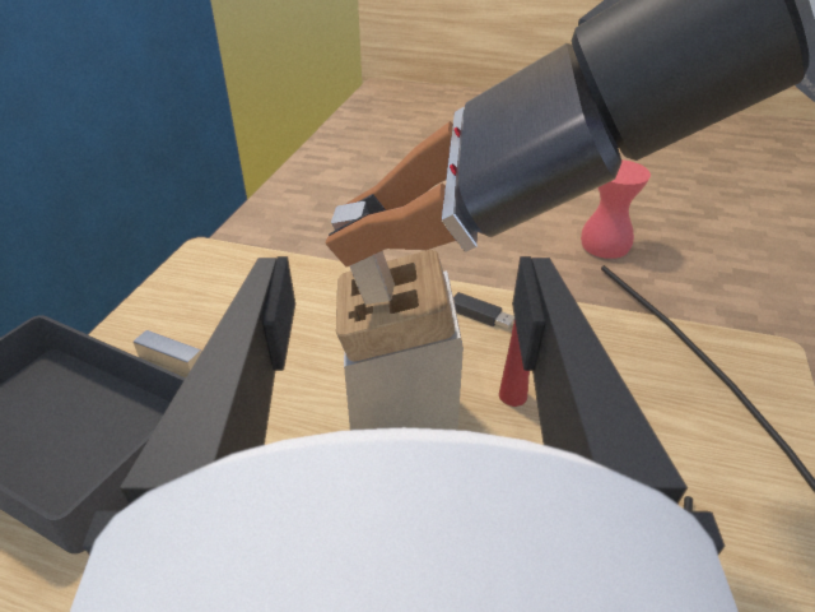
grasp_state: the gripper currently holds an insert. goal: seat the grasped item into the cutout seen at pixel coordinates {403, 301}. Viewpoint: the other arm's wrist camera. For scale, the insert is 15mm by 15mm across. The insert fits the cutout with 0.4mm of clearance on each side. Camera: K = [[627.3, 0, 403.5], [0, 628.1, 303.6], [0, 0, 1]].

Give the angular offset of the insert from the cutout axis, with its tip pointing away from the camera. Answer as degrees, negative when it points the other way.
0
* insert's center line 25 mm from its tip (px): x=365, y=255
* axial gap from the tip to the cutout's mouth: 9 mm
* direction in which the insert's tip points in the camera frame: [0.27, 0.74, 0.61]
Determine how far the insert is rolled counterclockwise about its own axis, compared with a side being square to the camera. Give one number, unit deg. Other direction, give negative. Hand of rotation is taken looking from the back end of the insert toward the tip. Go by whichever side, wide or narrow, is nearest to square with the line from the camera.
-21
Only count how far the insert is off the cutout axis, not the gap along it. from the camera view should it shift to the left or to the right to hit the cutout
to the right
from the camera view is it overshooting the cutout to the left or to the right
to the left
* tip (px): x=379, y=293
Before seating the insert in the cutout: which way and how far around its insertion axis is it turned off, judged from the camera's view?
clockwise 10°
